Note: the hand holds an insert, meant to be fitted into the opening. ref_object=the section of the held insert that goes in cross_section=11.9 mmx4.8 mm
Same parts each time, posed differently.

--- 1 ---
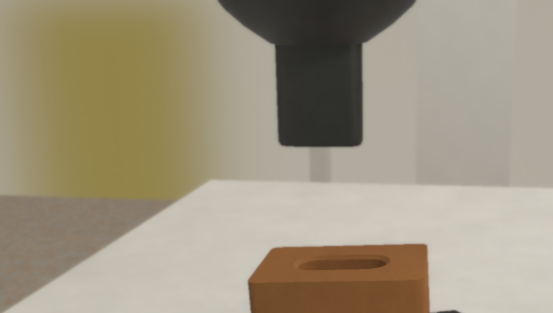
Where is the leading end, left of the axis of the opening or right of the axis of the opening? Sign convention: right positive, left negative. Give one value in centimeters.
-0.2

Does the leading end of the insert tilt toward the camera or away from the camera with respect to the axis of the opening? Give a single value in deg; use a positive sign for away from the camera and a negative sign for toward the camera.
1

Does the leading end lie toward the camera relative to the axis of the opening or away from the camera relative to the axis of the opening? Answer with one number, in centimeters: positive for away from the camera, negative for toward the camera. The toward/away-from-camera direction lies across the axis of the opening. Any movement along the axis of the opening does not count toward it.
-0.7

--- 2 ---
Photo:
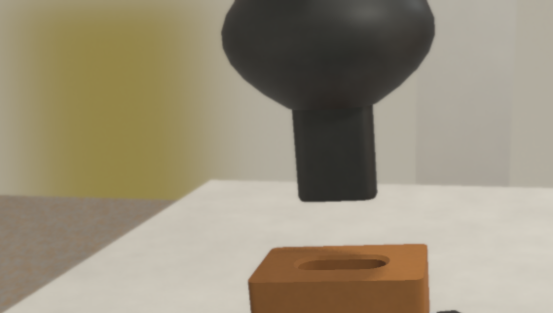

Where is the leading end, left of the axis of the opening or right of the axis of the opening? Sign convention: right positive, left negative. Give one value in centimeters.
0.0

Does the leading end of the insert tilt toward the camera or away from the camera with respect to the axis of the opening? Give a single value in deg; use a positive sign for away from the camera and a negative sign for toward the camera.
0

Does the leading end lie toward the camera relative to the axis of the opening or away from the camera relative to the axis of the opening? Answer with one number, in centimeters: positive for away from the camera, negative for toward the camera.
0.0

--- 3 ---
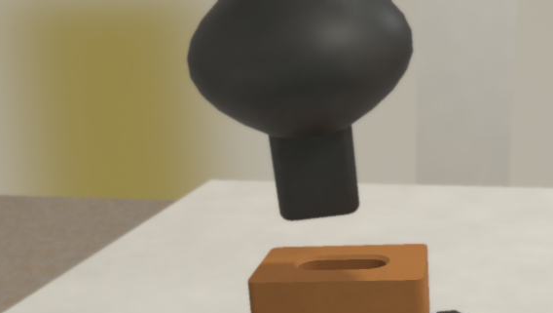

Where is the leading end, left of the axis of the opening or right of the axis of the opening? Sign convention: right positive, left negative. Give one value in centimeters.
-0.3

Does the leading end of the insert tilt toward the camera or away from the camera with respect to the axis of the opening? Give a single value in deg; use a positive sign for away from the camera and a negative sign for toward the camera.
13

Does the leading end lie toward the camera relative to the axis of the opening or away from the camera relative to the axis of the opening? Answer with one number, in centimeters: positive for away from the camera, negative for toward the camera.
-0.2

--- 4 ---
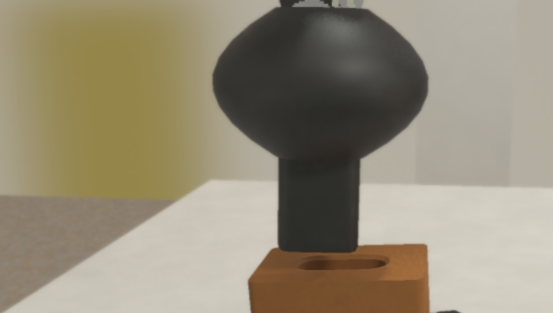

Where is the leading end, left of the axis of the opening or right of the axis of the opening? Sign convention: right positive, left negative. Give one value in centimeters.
-0.3

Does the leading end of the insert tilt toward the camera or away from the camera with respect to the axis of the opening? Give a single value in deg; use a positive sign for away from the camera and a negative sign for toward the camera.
-1

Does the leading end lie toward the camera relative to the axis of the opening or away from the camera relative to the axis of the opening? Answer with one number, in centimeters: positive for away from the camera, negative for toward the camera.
-0.3

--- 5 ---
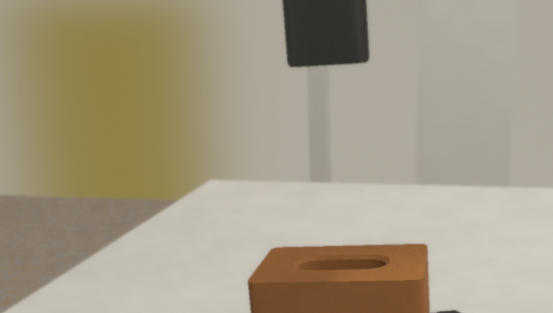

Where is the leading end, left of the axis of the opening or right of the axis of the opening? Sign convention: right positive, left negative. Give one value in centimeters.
0.0

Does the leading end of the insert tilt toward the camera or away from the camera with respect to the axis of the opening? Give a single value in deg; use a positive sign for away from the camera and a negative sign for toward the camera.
0

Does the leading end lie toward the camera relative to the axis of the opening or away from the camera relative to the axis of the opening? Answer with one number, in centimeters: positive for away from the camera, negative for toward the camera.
0.0
